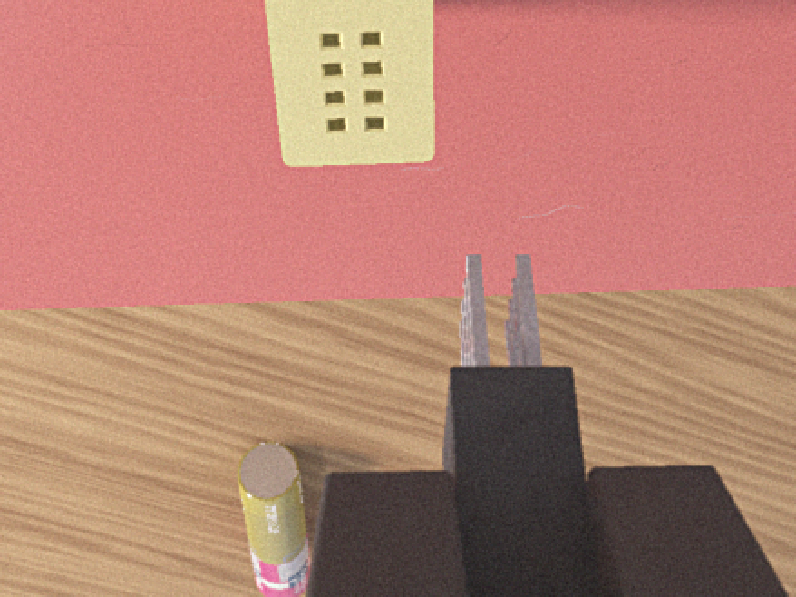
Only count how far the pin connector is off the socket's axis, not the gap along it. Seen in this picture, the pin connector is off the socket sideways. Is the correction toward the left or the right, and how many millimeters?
Toward the left, 10 mm
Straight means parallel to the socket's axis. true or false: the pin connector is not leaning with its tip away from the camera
true
